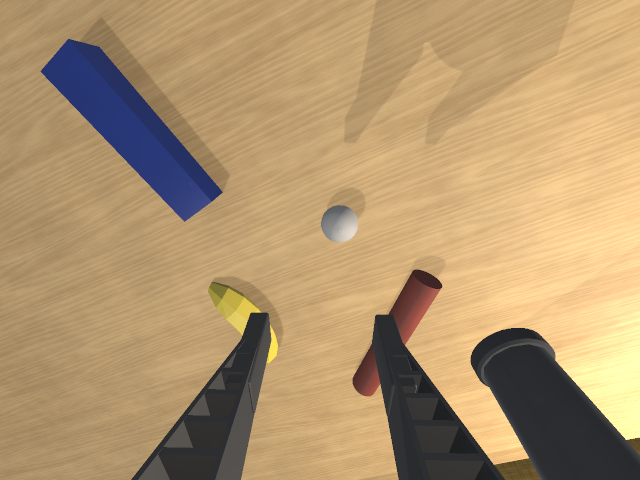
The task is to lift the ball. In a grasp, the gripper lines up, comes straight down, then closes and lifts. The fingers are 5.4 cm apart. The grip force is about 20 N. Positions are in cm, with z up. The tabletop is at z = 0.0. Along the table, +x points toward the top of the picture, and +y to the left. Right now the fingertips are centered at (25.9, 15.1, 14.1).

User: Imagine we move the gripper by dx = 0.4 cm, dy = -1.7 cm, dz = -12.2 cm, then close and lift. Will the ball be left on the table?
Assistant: No.
